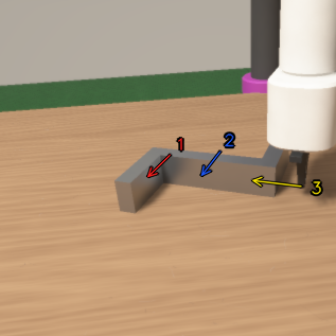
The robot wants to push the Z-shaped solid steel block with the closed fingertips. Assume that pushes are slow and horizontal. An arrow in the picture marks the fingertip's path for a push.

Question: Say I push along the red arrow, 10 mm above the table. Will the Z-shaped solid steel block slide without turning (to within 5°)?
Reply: No
